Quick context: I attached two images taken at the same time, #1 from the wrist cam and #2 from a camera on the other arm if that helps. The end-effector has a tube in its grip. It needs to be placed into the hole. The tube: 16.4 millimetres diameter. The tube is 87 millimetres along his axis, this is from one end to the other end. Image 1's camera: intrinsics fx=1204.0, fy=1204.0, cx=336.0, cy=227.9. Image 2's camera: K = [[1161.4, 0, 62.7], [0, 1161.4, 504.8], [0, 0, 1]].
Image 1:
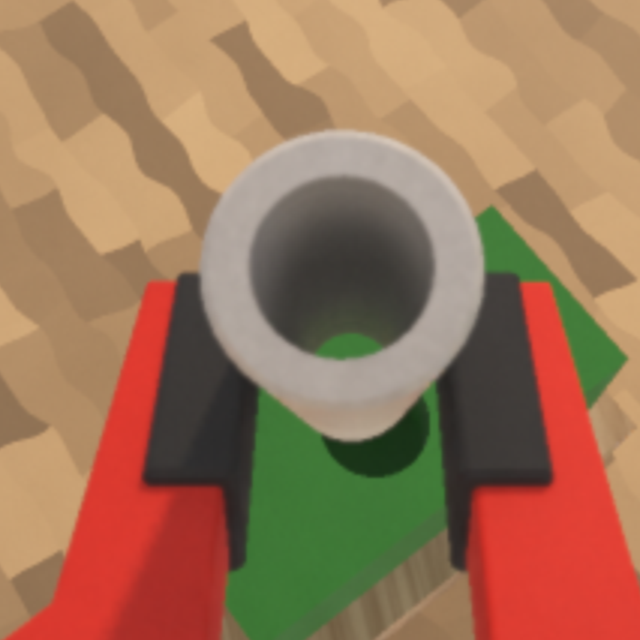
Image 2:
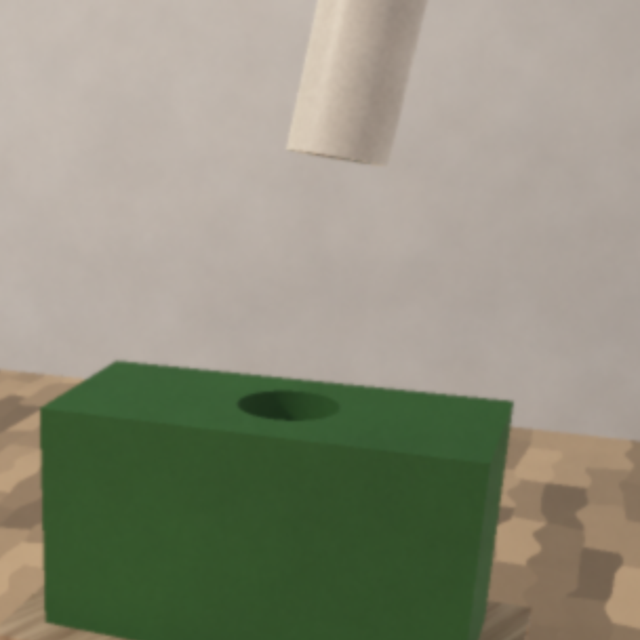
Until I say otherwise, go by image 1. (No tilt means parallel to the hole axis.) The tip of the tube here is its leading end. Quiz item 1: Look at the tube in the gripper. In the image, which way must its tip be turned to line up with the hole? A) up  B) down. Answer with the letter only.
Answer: B
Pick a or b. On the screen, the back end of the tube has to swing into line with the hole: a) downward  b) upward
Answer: b
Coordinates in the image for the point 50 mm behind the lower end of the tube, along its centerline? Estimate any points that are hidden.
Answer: (347, 334)
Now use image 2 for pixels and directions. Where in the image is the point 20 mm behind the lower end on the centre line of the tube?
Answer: (367, 25)
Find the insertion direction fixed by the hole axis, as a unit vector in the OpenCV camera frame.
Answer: [0.02, 0.93, 0.37]
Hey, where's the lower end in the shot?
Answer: (337, 158)
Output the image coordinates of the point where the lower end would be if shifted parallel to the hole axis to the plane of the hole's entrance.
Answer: (320, 407)
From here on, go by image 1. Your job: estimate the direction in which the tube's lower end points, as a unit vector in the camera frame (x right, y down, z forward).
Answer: [0.02, 0.19, 0.98]
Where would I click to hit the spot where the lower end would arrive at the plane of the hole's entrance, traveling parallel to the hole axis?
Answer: (350, 445)
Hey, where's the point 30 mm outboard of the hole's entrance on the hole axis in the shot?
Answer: (379, 371)
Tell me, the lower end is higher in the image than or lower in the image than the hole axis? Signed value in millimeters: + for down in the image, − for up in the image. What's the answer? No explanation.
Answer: 3.8
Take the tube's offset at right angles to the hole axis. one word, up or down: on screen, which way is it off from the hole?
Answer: down
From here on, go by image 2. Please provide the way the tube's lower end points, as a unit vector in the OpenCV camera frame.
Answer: [-0.16, 0.94, 0.29]
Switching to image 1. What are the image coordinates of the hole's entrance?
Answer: (374, 422)
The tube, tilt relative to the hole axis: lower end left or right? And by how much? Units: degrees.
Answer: right, 1°
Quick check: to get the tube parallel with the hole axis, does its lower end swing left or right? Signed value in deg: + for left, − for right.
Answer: 1
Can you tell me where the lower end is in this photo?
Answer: (351, 375)
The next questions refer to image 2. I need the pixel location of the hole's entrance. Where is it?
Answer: (288, 405)
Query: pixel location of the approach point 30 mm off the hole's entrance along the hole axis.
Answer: (298, 231)
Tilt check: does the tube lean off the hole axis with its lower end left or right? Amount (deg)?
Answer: left, 9°
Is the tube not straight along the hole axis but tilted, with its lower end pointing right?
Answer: no
